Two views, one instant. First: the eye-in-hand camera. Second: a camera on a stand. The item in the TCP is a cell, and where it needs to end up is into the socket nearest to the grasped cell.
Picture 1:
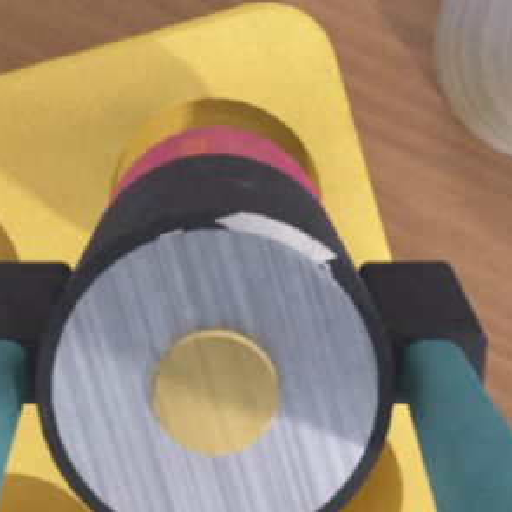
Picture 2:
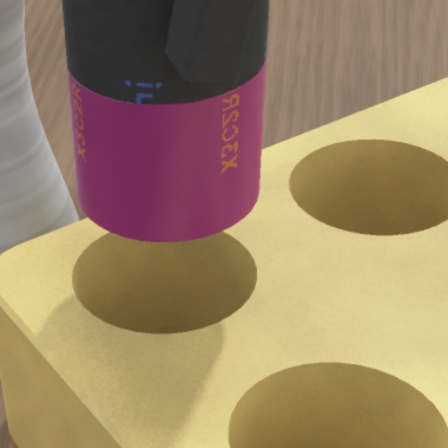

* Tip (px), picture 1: (215, 235)
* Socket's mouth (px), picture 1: (215, 204)
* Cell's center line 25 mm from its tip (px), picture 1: (215, 281)
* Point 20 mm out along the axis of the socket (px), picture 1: (215, 230)
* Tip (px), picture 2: (167, 190)
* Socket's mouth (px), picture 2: (163, 273)
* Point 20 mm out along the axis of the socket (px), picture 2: (162, 185)
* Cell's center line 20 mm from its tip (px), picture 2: (166, 89)
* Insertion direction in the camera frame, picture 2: [0.07, 0.71, 0.70]
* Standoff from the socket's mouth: 18.5 mm
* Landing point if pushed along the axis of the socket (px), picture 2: (169, 272)
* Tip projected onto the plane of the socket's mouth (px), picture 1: (215, 210)

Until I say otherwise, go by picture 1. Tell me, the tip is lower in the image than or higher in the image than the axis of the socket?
Lower

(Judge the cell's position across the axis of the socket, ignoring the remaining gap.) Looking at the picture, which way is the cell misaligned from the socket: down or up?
Down

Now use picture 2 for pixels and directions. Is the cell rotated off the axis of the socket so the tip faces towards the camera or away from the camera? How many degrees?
0°
